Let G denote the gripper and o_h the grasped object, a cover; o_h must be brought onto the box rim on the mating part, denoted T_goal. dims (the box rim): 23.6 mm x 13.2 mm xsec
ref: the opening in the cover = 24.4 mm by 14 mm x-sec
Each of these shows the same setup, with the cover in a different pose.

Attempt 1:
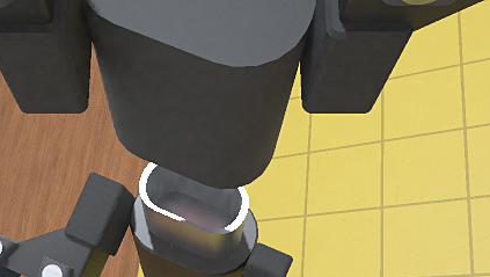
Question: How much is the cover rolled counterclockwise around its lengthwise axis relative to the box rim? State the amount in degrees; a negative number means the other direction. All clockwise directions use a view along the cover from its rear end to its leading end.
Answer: 0.0
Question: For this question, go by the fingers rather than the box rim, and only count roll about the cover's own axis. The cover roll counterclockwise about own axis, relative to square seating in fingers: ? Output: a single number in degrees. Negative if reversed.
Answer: -24.1
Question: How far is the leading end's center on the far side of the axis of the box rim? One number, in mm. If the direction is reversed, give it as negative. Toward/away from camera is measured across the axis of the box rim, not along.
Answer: 0
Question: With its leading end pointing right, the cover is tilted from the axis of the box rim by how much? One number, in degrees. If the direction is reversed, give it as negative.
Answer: 0.0
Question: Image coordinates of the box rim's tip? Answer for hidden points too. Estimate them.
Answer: (193, 194)
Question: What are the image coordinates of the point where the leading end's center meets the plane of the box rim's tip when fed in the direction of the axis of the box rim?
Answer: (193, 194)

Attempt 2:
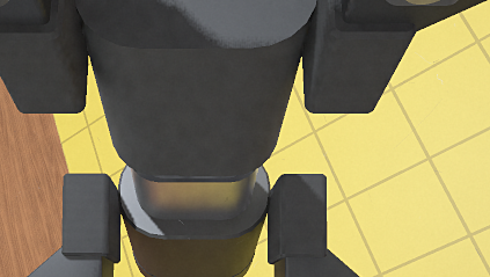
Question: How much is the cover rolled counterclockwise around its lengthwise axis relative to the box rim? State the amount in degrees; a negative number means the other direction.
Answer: 0.0
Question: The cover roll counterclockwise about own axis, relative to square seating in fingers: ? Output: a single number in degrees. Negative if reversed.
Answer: 0.0
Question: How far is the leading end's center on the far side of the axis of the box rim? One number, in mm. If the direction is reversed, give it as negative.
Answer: 0
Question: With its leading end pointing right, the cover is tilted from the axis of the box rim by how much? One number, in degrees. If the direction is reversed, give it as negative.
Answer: 0.0
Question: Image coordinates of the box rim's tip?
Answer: (194, 148)
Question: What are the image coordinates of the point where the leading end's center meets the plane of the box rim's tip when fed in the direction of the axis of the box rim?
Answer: (194, 148)

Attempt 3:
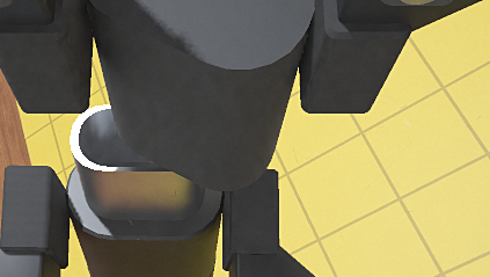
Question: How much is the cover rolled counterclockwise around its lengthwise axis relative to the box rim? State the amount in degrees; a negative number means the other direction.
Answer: -28.2
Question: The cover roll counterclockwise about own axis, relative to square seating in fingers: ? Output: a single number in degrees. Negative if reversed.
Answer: -28.2
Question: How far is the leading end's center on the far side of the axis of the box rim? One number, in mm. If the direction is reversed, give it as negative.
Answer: 0
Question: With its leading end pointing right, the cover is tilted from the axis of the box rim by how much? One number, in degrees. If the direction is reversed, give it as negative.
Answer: 1.6
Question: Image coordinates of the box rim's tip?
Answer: (139, 137)
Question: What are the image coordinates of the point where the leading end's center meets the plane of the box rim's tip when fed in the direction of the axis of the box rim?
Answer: (194, 138)

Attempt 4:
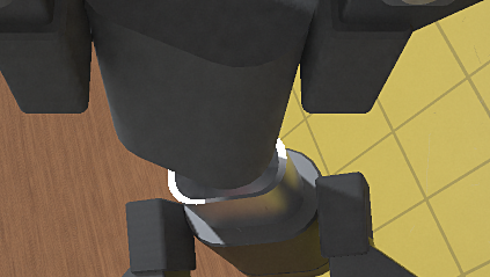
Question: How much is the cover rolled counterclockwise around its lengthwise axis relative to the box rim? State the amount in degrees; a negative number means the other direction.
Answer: -24.8
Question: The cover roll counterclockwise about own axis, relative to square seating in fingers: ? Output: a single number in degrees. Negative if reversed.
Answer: -24.8
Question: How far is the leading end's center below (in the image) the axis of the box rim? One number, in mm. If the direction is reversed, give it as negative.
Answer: 0
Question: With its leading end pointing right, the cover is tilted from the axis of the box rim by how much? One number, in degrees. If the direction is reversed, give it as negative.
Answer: -20.2
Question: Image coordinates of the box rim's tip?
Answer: (224, 167)
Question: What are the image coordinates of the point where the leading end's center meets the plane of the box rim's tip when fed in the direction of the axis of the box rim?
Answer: (224, 165)

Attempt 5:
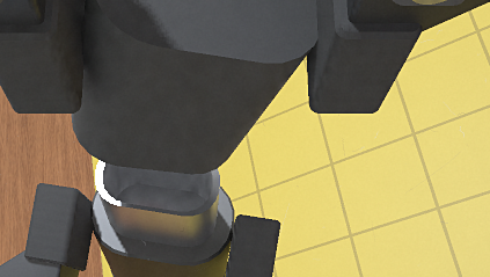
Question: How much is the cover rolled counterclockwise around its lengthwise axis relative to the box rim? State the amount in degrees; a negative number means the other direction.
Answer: 9.4
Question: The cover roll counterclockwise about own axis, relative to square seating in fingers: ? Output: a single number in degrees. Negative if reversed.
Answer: -0.3
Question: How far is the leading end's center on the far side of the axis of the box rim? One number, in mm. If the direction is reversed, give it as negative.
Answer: 3
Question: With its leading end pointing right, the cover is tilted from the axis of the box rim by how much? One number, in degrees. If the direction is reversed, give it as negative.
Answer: -14.1
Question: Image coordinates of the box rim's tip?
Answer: (157, 178)
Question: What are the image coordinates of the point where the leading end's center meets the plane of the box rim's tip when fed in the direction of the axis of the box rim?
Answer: (160, 163)

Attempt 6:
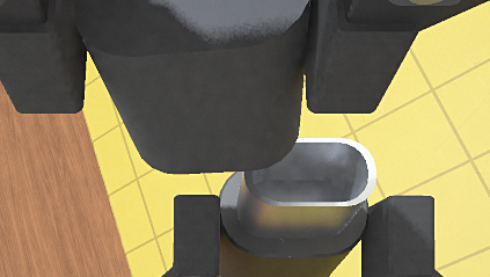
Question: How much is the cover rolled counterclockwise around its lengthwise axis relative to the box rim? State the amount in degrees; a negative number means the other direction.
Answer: 0.0
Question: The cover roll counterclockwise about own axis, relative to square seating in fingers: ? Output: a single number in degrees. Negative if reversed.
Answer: 0.0
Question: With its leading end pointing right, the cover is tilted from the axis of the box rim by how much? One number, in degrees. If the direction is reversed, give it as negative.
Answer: 7.1
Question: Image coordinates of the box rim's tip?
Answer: (309, 171)
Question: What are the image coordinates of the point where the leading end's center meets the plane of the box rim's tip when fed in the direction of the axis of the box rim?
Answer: (213, 152)

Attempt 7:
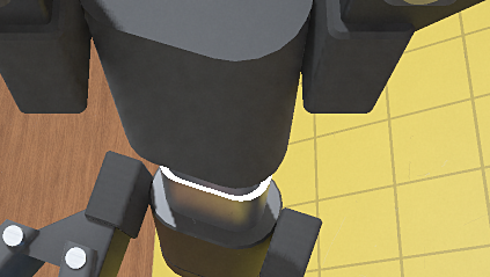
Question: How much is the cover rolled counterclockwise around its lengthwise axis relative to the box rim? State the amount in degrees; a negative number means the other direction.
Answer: -1.6
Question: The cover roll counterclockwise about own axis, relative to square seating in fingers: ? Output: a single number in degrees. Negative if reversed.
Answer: -21.6
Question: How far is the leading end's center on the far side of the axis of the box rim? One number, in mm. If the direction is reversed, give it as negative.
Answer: -6
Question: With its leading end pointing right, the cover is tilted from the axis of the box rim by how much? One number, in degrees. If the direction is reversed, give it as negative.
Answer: 2.0
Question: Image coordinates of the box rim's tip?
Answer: (215, 162)
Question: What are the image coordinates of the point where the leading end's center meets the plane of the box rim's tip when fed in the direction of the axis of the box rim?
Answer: (207, 187)

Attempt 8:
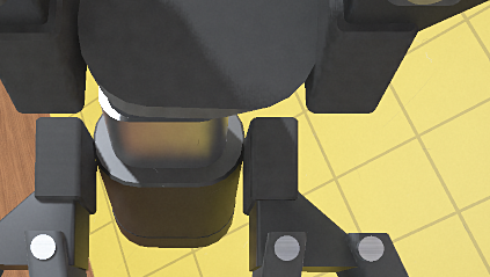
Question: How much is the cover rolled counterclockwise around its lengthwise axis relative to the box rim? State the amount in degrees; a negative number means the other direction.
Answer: 0.0
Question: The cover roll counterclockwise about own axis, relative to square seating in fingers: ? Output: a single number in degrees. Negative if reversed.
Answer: -1.5
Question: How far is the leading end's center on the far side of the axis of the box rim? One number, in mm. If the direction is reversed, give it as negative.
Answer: 0
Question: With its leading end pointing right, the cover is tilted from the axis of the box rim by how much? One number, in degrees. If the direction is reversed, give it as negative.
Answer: -4.0
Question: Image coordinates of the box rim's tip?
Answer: (164, 88)
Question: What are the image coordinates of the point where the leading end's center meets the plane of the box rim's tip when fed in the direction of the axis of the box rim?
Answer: (179, 88)
